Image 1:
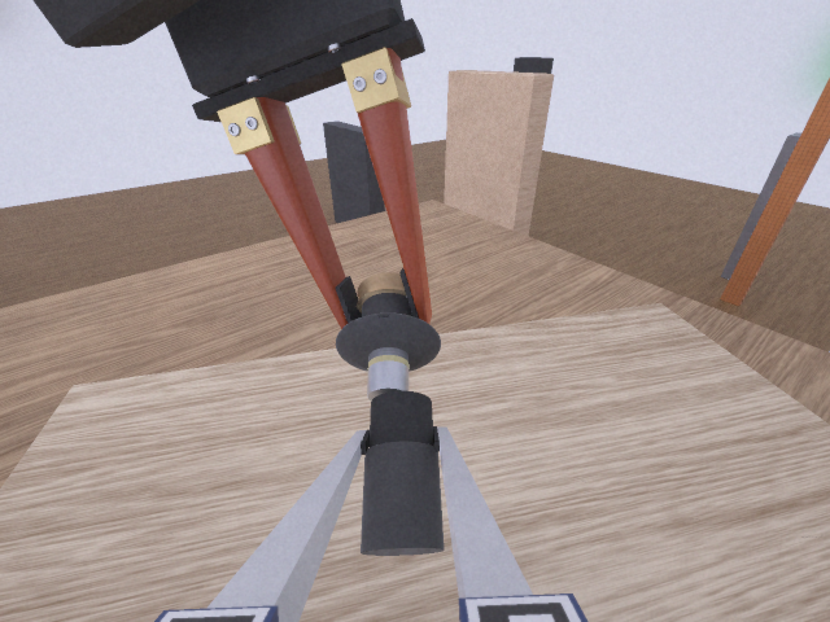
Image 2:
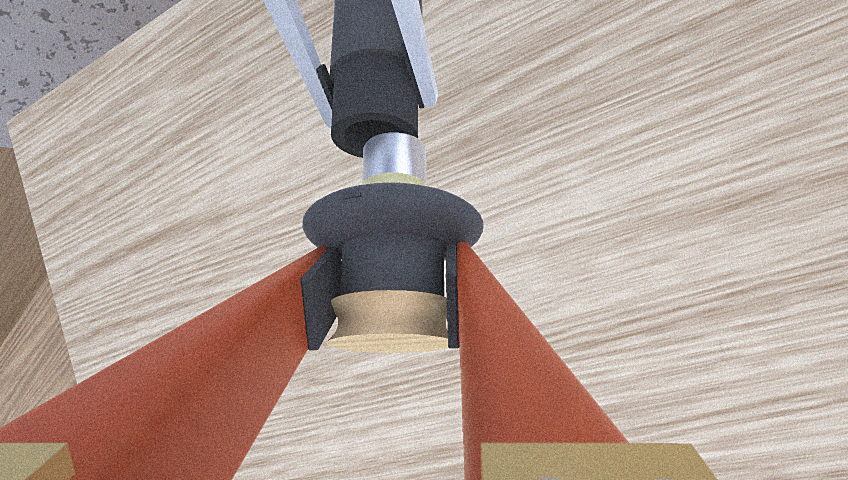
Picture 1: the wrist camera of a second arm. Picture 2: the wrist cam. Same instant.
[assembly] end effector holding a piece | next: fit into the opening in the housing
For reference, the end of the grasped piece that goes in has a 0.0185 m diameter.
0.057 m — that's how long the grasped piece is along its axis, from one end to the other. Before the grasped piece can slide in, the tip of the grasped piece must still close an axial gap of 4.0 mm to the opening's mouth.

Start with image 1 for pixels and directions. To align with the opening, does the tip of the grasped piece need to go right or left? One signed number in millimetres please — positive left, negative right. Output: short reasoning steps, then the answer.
Tip at [388, 396], opening at [401, 403]
Gap along the axis ≈ 4.0 mm
Pushed straight in, it lands at [388, 405]
Its miss has a component of 13.3 px left
Scale that way ≈ 2.34 px/mm
Offset = 13.3 / 2.34 = 5.7 mm
So: -5.7
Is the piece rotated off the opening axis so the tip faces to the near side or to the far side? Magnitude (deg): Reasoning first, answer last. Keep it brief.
Tip at [388, 396]
50 mm back along its center line: [389, 304]
If it were straight, that would be at [389, 304]
The difference has a component of 0.0 px to the near side
At about 1.18 px/mm, that's 0.0 / 1.18 = 0.0 mm
Its rear end leans asin(0.0 / 50) = 0° that way
So: 0°
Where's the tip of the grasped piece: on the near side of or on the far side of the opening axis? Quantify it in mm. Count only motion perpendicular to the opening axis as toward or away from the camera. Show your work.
Image 1: tip at [388, 396], opening at [401, 403]
Image 2: tip at [394, 148], opening at [374, 137]
Let g be the gap along the axis, d the offset away from image 1's camera, and s the offset to the right in image 1
s ≈ -5.7 mm
In image 1 it looks 2.9 mm out along the axis: 0.92 g - 0.38 d - 0.01 s = 2.9
In image 2 it looks 2.8 mm out along the axis: 0.85 g + 0.45 d + 0.27 s = 2.8
Solving: g = 4.0 mm, d = 2.1 mm
So: 2.1 mm to the far side
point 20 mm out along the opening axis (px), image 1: [401, 362]
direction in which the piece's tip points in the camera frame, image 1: [0.03, 0.82, -0.58]
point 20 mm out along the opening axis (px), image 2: [372, 199]
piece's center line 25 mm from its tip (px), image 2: [393, 227]
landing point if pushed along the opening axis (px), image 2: [394, 136]
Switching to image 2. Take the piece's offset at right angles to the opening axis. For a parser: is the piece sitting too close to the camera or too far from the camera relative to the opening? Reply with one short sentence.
It is too close to the camera.
